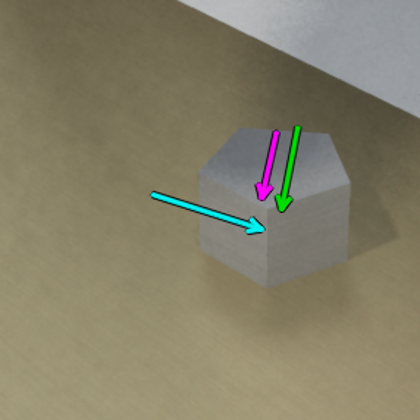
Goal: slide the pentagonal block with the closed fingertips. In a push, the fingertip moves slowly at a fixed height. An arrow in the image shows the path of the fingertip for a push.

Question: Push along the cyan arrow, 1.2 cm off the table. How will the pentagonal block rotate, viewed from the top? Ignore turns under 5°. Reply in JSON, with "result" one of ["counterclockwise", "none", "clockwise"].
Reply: {"result": "counterclockwise"}
